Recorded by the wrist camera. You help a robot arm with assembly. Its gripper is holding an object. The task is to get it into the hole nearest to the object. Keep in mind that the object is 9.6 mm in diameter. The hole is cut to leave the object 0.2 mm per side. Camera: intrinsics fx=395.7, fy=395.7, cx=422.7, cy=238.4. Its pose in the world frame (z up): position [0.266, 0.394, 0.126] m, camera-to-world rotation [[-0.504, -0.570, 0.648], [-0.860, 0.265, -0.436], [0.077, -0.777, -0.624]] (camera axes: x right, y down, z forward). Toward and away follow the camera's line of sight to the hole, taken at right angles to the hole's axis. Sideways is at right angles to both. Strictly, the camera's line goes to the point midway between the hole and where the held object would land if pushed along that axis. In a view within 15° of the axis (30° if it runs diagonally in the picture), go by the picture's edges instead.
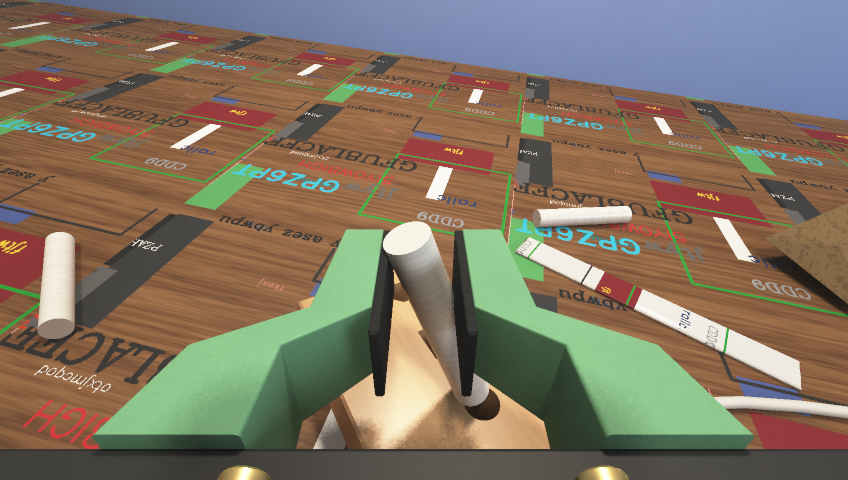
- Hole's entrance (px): (481, 402)
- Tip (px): (471, 389)
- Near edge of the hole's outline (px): (476, 419)
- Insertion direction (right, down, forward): [-0.08, 0.78, 0.62]
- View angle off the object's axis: 32°
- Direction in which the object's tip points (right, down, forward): [0.30, 0.75, 0.59]
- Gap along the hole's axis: 1.9 mm
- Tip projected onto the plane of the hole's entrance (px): (470, 393)
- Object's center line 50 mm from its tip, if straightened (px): (511, 249)
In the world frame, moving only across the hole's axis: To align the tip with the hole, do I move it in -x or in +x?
-x
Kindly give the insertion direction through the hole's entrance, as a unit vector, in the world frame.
[0.00, 0.00, -1.00]
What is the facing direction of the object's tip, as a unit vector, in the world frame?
[-0.19, -0.31, -0.93]
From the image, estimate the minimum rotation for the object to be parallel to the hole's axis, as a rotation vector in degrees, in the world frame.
[18, -11, 0]
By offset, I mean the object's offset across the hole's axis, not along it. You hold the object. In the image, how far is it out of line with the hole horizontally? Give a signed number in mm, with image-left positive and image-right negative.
+3.6 mm
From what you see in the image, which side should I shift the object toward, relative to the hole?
The right
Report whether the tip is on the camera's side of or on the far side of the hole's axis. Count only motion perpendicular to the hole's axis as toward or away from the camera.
Far side
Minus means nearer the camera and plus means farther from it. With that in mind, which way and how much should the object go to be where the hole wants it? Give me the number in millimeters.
-1.4 mm
